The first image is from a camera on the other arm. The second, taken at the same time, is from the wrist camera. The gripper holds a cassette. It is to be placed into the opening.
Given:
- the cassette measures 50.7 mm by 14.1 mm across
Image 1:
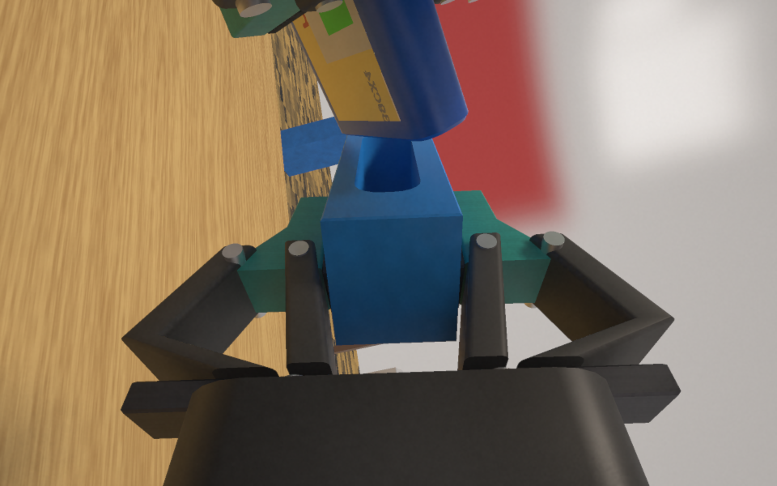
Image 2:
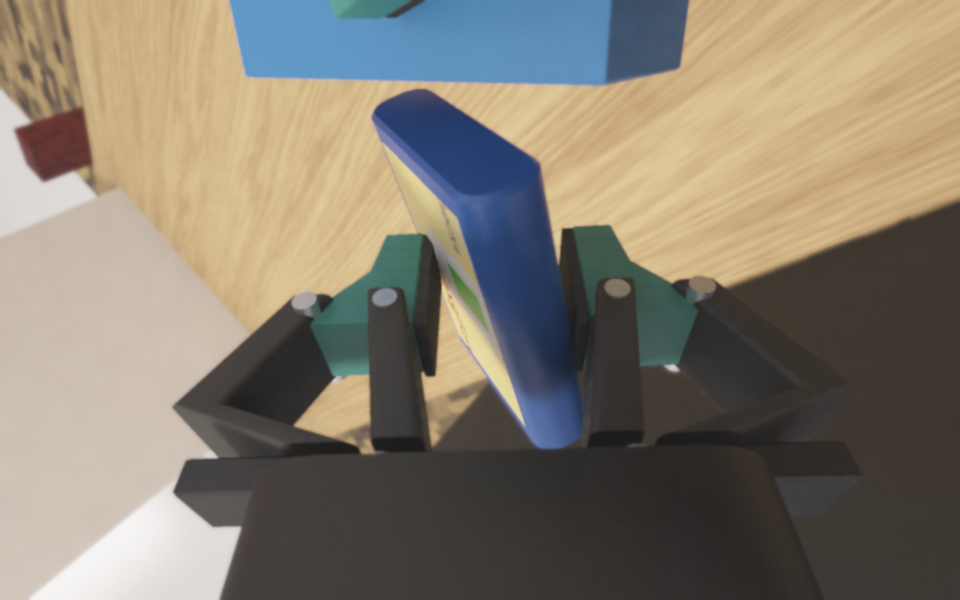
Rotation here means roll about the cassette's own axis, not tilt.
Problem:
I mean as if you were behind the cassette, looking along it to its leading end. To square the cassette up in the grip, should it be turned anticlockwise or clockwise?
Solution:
anticlockwise
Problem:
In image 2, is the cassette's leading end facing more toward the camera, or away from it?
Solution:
toward
